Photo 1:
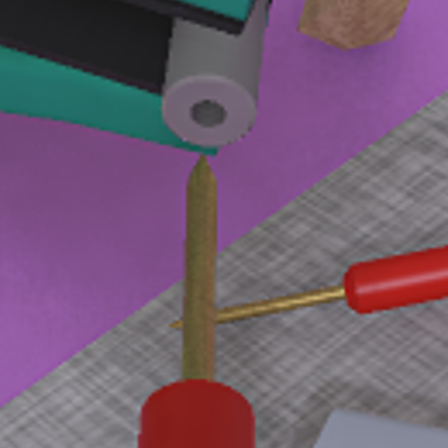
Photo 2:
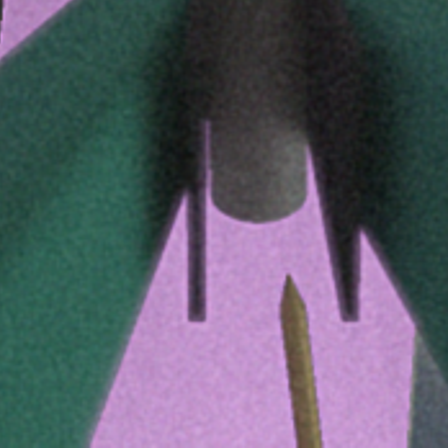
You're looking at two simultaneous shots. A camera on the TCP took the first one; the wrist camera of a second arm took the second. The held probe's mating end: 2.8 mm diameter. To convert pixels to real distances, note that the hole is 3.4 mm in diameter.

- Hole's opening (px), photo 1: (208, 113)
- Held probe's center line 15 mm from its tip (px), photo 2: (302, 391)
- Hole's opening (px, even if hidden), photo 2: (258, 196)
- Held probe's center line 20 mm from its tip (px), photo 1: (199, 300)
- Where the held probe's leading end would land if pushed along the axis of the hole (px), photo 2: (288, 197)
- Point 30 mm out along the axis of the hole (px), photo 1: (178, 345)
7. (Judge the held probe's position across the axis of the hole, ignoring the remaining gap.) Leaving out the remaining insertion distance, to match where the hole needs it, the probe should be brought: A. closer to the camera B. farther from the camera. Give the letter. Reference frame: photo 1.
B
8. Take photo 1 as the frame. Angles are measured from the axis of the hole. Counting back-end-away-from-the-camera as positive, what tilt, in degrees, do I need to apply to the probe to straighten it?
5 degrees
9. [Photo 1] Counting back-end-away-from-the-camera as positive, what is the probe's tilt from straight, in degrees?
-5 degrees
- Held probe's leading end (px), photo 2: (288, 275)
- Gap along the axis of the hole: 0.009 m
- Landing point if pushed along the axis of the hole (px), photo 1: (210, 91)
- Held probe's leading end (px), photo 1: (202, 155)
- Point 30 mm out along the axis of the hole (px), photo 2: (261, 446)
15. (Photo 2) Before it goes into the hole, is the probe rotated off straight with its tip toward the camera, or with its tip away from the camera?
It's rotated with its tip toward the camera.
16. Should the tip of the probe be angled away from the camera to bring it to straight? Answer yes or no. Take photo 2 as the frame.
yes
